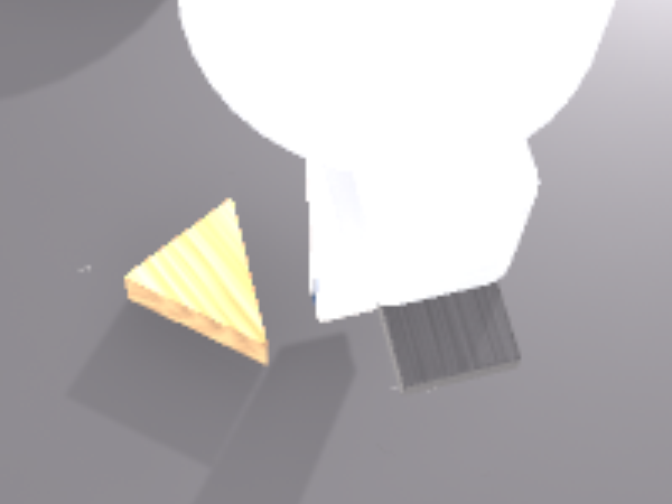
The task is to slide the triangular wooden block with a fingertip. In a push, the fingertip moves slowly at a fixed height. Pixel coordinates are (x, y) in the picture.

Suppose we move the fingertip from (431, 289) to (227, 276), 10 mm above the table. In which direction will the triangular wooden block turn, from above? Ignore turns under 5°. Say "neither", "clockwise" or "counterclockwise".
neither
